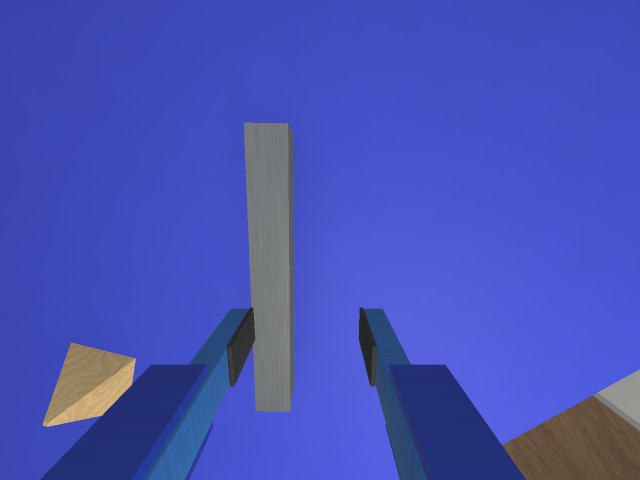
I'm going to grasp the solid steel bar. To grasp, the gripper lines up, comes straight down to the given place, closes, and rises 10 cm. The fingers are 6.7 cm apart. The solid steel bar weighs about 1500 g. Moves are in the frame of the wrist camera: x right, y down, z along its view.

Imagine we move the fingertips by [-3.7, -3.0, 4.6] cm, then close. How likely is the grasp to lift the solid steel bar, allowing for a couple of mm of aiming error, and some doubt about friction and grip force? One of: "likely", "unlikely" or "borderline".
likely

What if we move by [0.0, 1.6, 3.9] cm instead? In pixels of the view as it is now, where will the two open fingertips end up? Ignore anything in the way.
[267, 326] and [351, 326]

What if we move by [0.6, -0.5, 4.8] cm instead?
[276, 297] and [356, 297]
